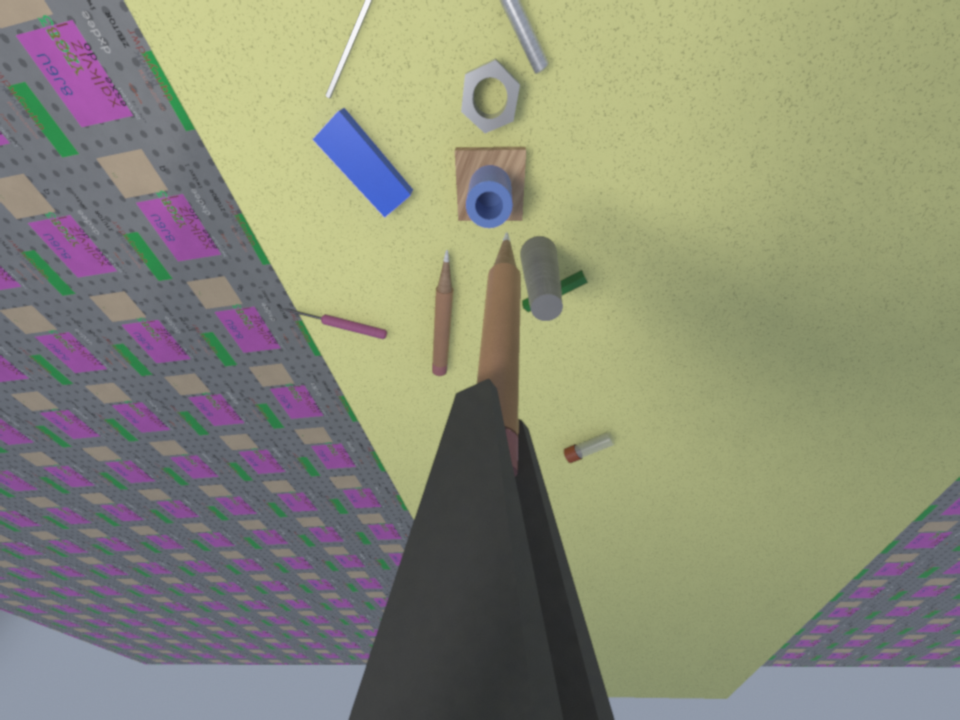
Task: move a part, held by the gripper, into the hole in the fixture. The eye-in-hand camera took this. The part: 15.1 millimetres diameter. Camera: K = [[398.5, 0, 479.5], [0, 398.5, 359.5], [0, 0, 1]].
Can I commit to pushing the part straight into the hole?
Not yet. Tilt the part's rear end 2° to the right and 9° nearer to the camera, pivoting on its leading end. Shift the part 10.4 mm to the left and 6.1 mm further from the camera. Then slide it straight in.
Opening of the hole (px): (489, 205)
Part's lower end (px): (507, 233)
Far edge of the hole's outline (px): (488, 219)
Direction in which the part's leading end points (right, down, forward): [0.08, -0.76, 0.64]
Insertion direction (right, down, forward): [0.04, -0.65, 0.76]
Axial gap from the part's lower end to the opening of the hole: 56.5 mm
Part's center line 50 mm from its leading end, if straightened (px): (508, 283)
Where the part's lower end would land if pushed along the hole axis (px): (505, 196)
